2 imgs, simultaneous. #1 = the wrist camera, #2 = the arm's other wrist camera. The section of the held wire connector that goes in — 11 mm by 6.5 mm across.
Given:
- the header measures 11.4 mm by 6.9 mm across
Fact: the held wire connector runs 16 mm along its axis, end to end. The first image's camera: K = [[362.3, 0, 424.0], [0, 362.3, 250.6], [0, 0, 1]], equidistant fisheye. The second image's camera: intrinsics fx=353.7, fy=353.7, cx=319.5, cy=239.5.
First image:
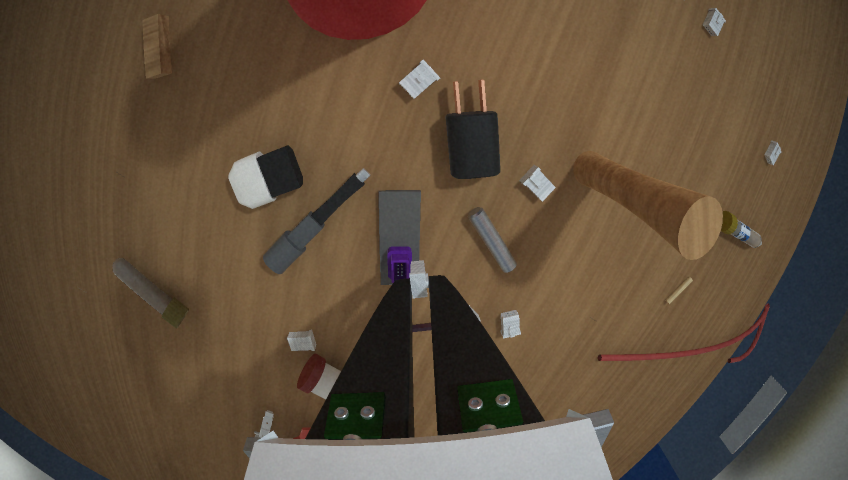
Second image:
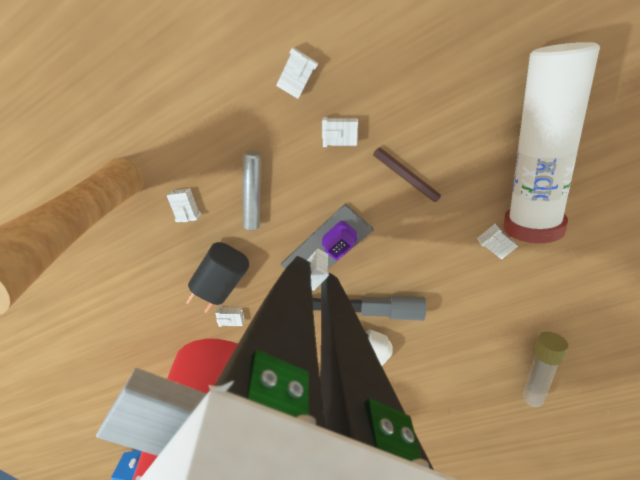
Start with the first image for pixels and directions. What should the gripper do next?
Tilt the held wire connector's tail end 4° right and 3° farther from the camera, pivoting on its leading end. Turn it 8° clockwise, as seen from its tail end. Move the held wire connector 0.96 cm left and 0.57 cm farther from the camera. Then push it straight in.
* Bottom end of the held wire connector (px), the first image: (418, 270)
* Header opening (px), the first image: (400, 271)
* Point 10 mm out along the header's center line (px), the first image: (400, 281)
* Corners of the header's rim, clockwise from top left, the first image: (393, 262), (406, 262), (406, 281), (393, 281)
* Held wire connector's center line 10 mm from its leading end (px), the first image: (418, 279)
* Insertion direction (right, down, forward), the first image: [-0.08, -0.42, 0.90]
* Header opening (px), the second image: (339, 248)
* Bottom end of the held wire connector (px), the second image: (316, 257)
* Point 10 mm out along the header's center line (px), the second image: (338, 259)
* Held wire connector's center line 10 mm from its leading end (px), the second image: (315, 270)
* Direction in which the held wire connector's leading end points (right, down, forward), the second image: [0.05, -0.60, 0.80]
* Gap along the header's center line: 1.10 cm
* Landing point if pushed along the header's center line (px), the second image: (318, 246)
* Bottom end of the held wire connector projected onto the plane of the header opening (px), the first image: (417, 260)
